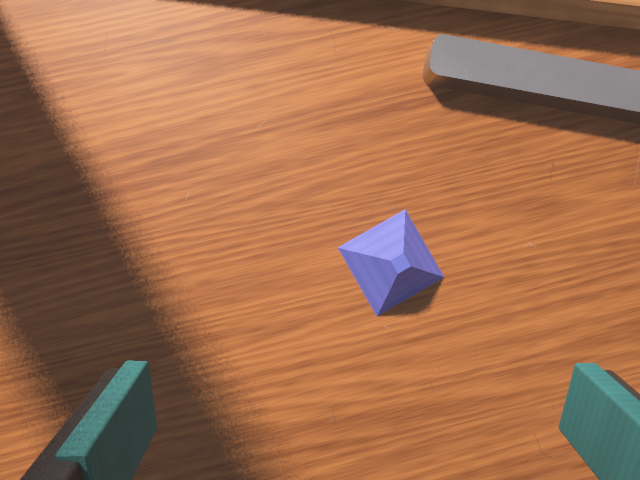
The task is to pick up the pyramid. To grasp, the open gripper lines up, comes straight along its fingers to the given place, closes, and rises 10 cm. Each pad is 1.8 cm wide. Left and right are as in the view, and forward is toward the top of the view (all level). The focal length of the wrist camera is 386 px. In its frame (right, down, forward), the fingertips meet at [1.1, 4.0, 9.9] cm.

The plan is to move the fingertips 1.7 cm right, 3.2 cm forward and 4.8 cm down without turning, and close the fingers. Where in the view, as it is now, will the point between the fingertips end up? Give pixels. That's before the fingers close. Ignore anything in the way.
[389, 265]

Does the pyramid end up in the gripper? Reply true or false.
false

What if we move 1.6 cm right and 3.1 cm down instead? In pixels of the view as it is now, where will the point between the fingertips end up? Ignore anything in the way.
[396, 361]

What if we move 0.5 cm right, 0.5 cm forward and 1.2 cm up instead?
[389, 393]

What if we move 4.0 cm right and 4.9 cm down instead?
[448, 348]

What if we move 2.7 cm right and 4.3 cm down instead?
[419, 352]

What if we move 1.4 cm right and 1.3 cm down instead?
[405, 378]

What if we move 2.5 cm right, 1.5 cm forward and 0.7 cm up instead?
[467, 340]
